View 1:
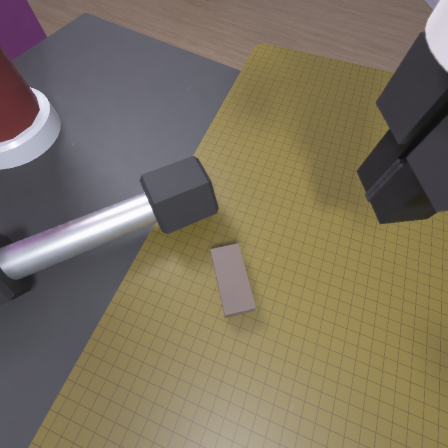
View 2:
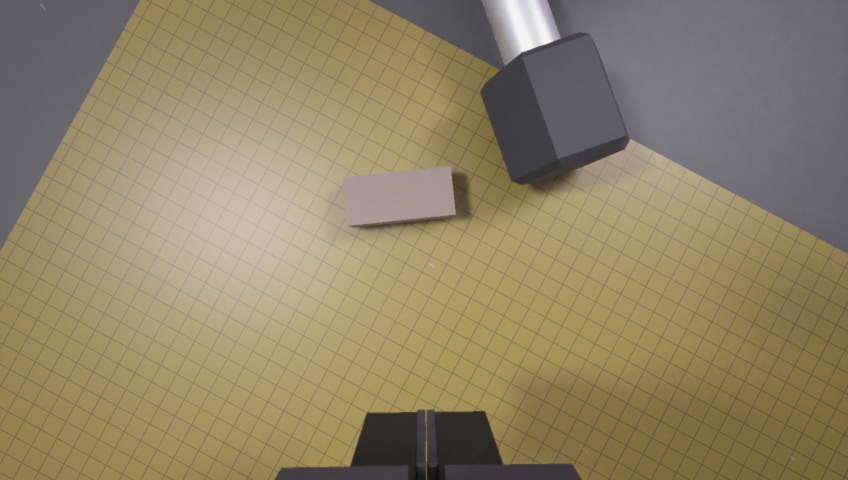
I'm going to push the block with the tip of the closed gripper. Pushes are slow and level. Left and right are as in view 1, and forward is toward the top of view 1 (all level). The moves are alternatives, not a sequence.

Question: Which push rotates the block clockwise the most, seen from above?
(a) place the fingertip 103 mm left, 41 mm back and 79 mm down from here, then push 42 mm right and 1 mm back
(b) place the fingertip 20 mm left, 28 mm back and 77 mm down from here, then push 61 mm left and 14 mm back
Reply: (b)
